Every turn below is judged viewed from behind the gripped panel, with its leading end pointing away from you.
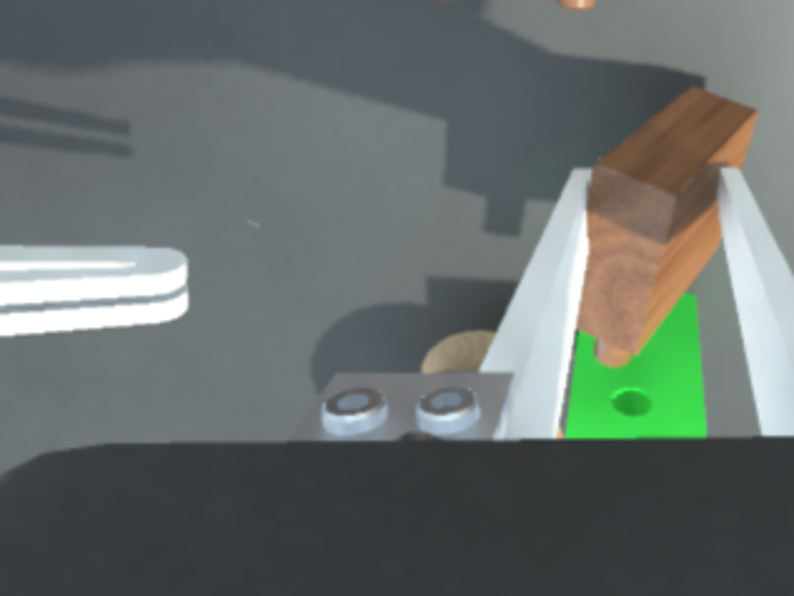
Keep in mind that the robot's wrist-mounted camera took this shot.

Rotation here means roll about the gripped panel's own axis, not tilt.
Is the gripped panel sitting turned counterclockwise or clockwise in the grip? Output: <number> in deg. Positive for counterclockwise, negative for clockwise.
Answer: -24
